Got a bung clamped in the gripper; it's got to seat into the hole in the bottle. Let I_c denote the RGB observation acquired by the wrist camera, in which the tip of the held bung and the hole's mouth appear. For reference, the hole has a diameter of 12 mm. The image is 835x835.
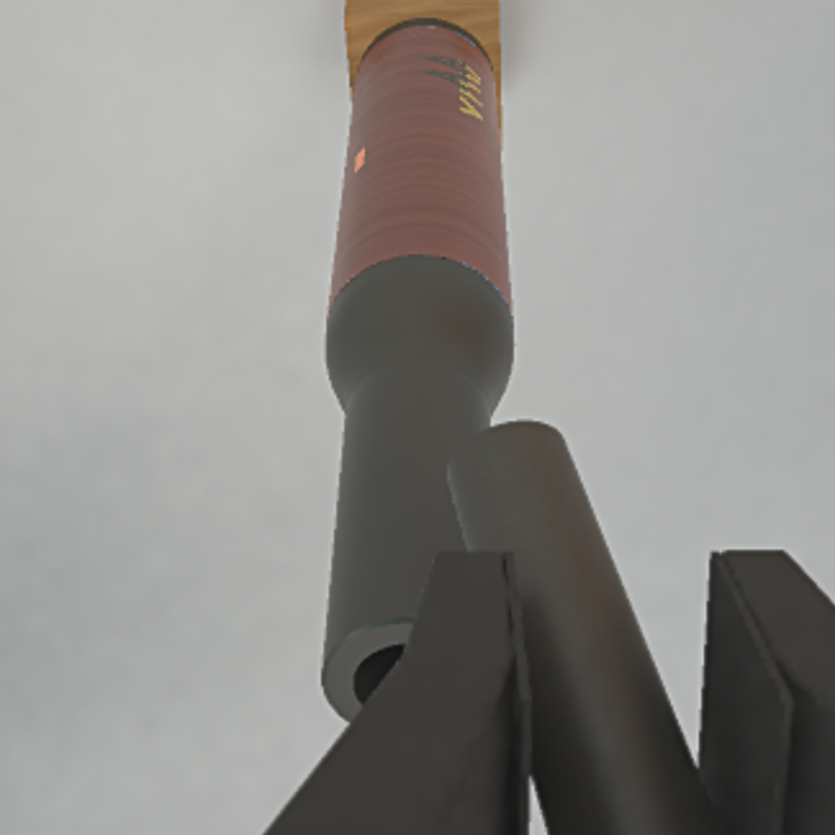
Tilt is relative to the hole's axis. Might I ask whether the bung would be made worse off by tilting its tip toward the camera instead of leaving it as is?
Yes

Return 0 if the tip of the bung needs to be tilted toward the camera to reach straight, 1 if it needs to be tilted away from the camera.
1

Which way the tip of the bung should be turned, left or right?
It should be turned to the right.

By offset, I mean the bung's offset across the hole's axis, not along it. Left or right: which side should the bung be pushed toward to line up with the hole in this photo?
left

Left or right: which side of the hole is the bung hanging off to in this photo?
right

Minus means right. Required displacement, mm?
9.1 mm

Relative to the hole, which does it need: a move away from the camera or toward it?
away
